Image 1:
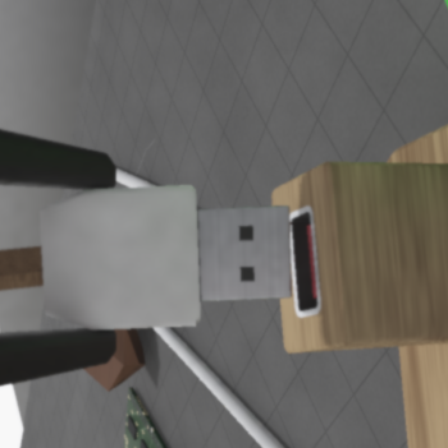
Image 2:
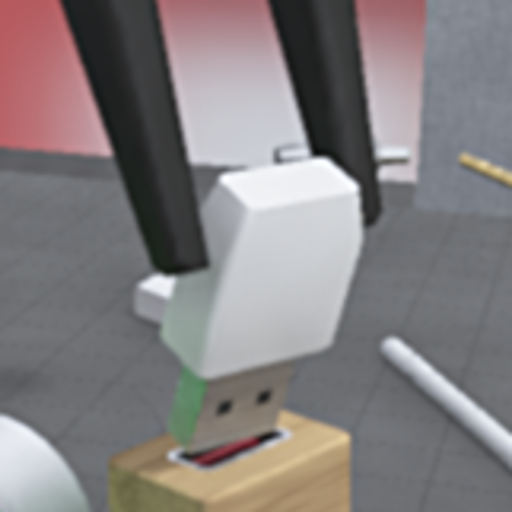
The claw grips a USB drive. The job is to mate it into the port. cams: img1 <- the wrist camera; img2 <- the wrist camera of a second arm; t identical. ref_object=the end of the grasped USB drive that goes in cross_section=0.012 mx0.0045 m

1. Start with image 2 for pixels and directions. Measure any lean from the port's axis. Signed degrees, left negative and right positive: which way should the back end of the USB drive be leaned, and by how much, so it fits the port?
-13°

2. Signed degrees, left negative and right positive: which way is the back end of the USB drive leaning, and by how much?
+13°

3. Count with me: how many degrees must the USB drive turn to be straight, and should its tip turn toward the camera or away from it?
16 degrees, toward the camera.

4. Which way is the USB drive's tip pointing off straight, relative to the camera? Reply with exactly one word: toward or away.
away

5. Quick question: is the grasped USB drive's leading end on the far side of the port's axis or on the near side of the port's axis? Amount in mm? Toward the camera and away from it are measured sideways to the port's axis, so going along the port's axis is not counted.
near side, 1 mm

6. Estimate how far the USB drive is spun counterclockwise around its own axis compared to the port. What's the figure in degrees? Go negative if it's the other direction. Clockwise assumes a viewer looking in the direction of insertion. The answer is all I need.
-10

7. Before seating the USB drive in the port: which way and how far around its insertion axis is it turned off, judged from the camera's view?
clockwise 10°
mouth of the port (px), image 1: (304, 262)
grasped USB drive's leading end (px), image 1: (288, 251)
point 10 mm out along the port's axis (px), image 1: (235, 264)
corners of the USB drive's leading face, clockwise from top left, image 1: (285, 206), (290, 205), (292, 298), (287, 296)
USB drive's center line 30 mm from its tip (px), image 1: (61, 261)
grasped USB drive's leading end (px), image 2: (221, 430)
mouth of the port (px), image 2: (230, 445)
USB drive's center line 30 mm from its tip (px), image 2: (285, 200)
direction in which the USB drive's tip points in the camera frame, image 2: [-0.21, 0.87, 0.44]
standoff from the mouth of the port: 2 mm
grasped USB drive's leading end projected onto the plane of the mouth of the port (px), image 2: (221, 449)
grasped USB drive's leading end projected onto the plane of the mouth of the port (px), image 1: (303, 251)

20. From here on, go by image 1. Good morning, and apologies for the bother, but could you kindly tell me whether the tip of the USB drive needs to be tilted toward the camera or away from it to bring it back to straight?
Away

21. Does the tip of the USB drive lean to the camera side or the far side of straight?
It leans to the camera side, by 21°.
